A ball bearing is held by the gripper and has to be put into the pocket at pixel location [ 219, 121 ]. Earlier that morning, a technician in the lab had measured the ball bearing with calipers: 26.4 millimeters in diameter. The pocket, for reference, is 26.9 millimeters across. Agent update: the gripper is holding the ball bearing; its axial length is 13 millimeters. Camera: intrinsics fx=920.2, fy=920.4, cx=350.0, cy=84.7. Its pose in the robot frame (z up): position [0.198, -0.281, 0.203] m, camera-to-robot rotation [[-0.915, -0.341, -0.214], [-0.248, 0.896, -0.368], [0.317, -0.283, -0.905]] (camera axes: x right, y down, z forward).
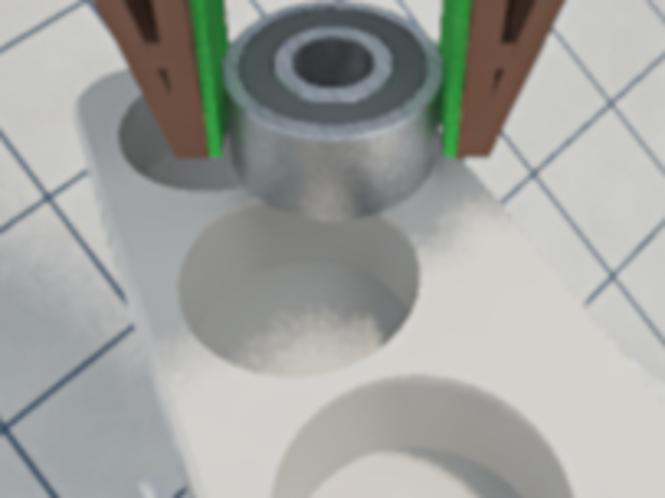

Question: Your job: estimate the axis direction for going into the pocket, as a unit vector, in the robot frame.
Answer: [-0.43, 0.48, -0.77]

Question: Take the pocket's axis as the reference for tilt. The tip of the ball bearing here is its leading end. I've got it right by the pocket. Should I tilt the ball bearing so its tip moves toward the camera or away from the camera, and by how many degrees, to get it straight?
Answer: Tip toward the camera, 3°

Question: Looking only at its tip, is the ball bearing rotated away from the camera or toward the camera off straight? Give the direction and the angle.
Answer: Away from the camera, 3°

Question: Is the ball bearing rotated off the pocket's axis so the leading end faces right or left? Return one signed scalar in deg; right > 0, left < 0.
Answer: -2

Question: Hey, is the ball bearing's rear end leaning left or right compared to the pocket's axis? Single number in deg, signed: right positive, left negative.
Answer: 2

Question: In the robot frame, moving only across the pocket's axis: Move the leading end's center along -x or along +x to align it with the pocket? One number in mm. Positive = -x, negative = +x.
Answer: -14.2

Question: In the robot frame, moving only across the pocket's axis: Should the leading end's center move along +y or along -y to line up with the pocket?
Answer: -y

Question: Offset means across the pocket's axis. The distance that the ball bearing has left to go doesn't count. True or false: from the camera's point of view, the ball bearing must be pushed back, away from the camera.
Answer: True

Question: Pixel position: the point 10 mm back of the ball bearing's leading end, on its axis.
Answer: (333, 82)

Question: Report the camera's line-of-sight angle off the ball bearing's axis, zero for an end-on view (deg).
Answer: 46

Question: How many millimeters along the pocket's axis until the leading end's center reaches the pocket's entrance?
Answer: 1.3 mm

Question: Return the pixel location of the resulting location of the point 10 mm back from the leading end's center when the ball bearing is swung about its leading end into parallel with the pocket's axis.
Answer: (330, 80)

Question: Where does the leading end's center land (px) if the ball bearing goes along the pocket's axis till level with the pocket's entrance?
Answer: (334, 150)

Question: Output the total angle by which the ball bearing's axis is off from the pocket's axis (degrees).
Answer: 3
